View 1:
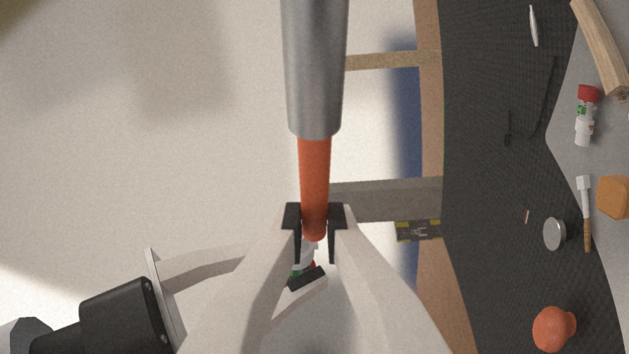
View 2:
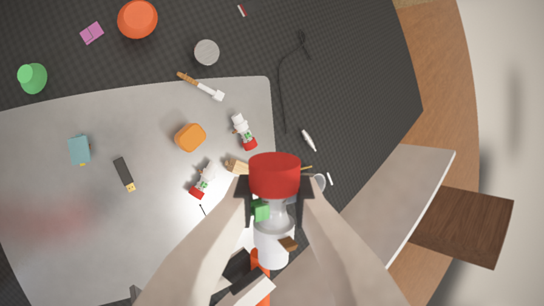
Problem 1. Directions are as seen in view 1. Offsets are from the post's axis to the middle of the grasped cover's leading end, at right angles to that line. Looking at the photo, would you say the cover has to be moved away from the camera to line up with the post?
No
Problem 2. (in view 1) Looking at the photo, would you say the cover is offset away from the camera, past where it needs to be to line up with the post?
Yes
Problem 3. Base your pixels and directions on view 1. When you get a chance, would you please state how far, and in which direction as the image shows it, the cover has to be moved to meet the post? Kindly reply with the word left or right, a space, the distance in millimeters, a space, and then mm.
right 11.1 mm
